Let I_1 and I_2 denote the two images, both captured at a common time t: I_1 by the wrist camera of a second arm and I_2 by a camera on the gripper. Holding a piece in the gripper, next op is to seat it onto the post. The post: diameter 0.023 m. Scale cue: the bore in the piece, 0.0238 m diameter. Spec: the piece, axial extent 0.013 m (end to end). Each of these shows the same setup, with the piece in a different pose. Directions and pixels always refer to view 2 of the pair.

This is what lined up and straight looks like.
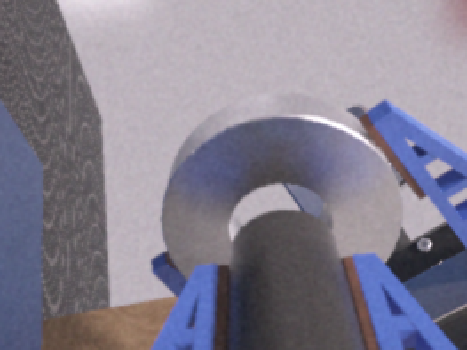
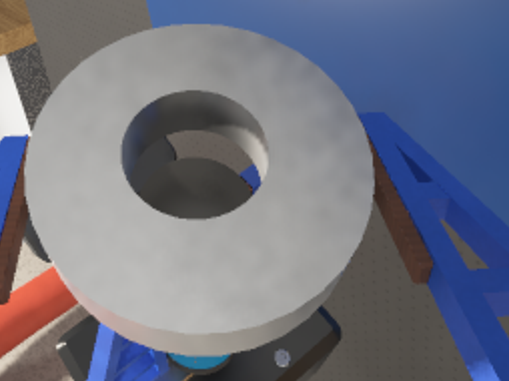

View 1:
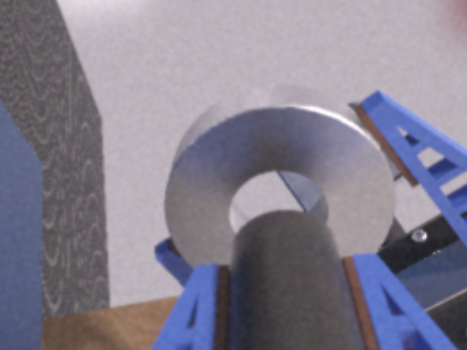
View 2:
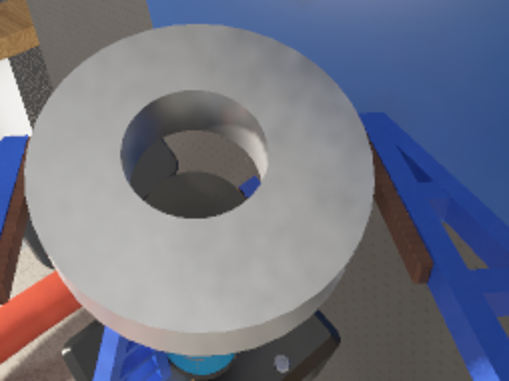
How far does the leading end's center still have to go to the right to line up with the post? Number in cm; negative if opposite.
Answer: -0.01

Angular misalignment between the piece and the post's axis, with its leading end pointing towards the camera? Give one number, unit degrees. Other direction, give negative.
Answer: 0.2

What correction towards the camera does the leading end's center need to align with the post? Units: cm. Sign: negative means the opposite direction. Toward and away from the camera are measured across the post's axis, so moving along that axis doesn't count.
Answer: 0.00
